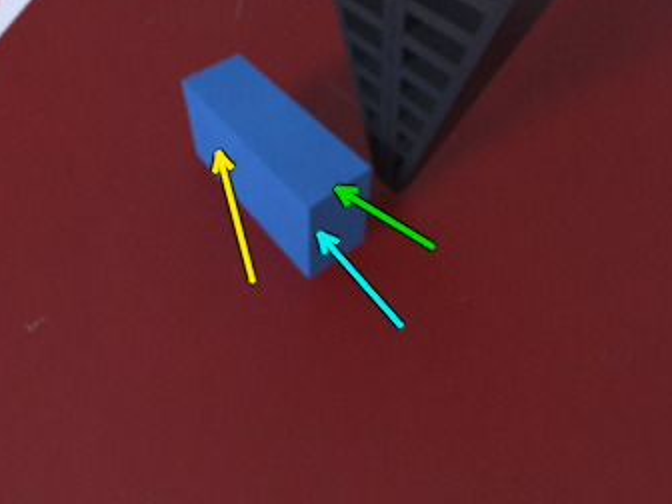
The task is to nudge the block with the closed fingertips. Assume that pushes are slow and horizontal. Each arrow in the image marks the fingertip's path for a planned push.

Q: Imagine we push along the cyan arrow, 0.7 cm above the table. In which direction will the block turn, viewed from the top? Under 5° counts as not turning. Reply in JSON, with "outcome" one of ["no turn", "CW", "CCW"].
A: {"outcome": "no turn"}
